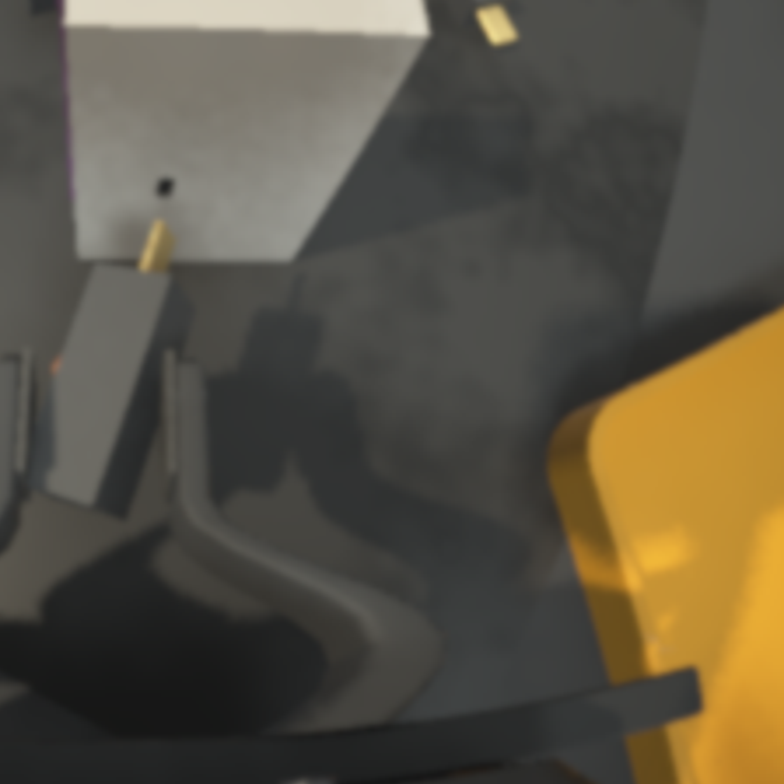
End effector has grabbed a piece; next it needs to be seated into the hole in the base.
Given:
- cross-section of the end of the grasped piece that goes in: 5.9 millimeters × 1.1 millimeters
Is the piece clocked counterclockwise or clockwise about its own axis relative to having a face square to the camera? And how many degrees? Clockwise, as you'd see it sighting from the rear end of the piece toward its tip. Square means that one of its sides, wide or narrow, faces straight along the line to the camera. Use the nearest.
Hard to tell from this view: probably between 3.0° counterclockwise and 38.0° counterclockwise. I'd look again from closer, or from another side.
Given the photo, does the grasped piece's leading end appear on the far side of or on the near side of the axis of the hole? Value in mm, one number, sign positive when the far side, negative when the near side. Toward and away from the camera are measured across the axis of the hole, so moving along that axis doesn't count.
-9
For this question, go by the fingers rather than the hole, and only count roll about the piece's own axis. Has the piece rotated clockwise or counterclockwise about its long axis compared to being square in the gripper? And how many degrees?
Unclear from this view: somewhere between 1.0° counterclockwise and 36.0° counterclockwise. I'd look again from closer, or from another side.
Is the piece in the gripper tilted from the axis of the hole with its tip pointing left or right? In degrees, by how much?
right, 18.0°
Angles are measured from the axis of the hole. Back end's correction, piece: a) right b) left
a
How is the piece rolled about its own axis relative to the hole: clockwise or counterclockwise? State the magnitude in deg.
Can't tell exactly from this view: somewhere between 12.0° counterclockwise and 47.0° counterclockwise. I'd look again from closer, or from another side.
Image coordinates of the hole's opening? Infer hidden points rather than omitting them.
[165, 187]
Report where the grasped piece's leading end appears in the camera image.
[166, 230]
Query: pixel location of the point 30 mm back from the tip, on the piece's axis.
[88, 455]
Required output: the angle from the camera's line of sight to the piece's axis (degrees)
68.6°
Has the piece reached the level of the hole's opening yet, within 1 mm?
no
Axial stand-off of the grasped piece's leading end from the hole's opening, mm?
10 mm
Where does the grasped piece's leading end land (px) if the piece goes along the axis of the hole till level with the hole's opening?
[165, 161]
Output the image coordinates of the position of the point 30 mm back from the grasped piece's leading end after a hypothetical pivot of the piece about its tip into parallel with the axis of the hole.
[168, 468]
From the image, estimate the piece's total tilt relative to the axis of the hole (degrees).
18.2°
